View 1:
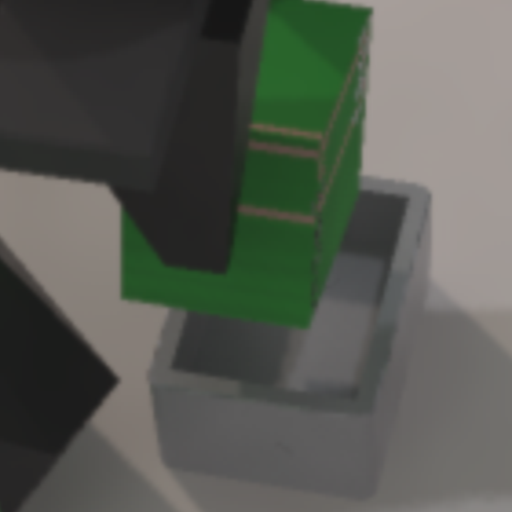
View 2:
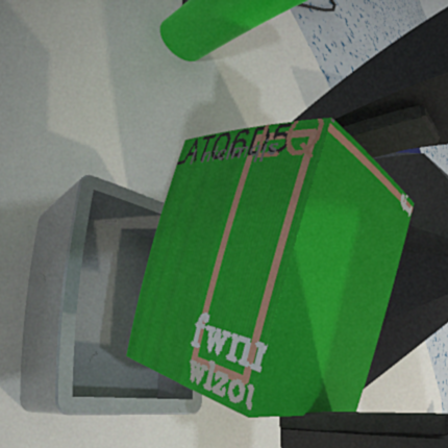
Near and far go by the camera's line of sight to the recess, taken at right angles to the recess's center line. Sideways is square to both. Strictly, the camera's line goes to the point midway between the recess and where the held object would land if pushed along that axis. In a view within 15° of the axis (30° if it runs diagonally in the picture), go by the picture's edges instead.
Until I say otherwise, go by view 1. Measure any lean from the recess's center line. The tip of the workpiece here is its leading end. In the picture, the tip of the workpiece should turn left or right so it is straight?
right

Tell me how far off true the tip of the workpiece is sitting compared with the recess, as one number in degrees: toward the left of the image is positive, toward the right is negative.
6°

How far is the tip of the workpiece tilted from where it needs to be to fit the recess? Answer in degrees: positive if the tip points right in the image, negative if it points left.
-6°

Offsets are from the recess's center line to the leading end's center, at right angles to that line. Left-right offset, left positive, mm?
6 mm

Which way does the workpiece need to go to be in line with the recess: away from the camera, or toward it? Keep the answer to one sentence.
It needs to go away from the camera.

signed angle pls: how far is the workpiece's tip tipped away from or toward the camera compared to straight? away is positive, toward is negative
-18°

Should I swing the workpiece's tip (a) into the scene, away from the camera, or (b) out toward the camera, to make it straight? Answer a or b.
a

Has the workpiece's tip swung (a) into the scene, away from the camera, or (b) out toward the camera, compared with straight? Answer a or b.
b
